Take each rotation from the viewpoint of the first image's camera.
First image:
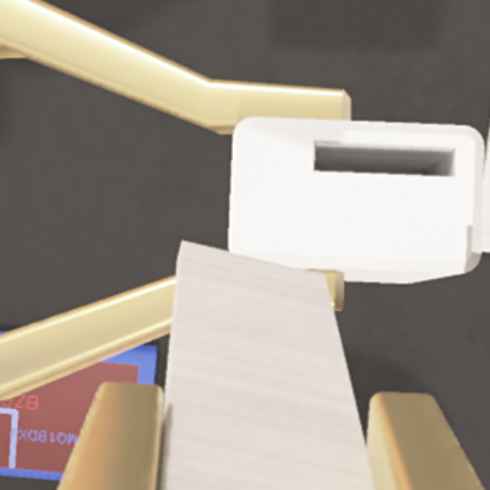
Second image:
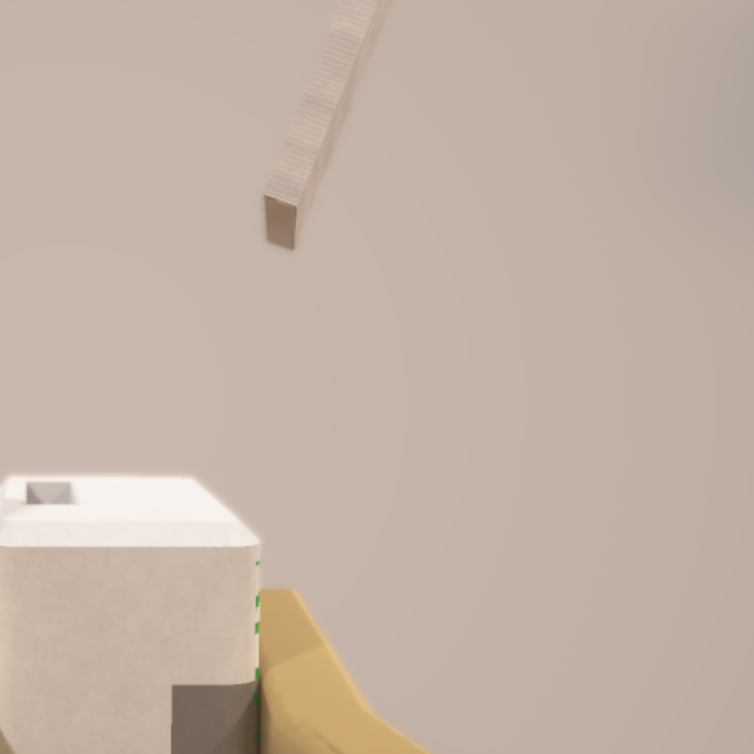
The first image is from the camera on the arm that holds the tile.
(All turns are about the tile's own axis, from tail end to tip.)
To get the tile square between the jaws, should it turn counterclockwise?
Yes
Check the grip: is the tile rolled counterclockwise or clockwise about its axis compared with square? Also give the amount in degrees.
Clockwise, 11°
